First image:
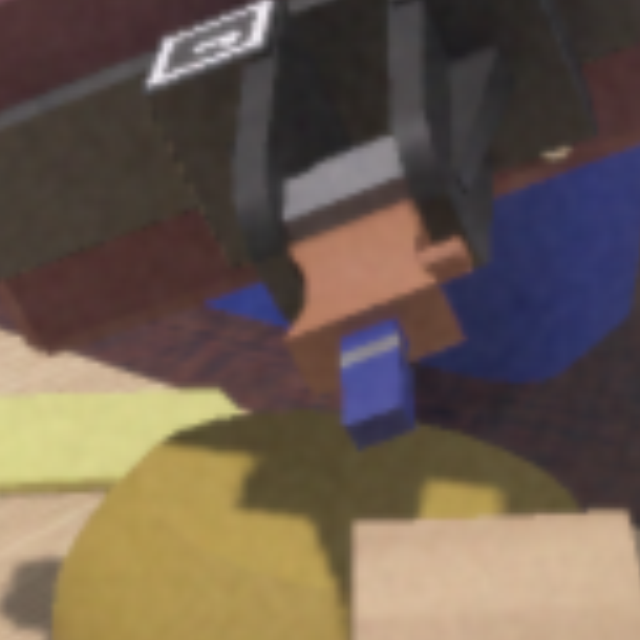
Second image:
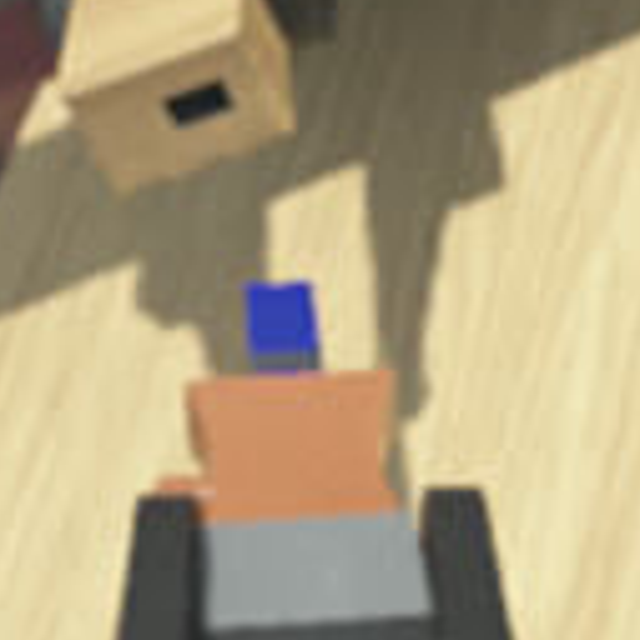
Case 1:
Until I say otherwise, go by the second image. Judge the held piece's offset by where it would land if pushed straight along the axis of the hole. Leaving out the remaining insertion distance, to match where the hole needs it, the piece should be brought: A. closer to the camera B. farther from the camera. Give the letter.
A
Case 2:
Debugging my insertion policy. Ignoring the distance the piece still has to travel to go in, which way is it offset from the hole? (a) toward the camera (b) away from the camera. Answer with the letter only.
b
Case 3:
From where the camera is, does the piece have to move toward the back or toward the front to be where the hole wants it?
front
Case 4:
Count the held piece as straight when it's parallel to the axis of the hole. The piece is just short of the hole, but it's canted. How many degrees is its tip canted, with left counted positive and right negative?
+2°
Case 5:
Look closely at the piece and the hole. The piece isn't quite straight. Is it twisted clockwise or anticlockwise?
clockwise
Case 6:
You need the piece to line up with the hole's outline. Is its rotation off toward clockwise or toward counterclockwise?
It's off toward clockwise.
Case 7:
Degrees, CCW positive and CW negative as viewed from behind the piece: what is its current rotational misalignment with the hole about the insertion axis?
-21°
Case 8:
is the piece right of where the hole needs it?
yes
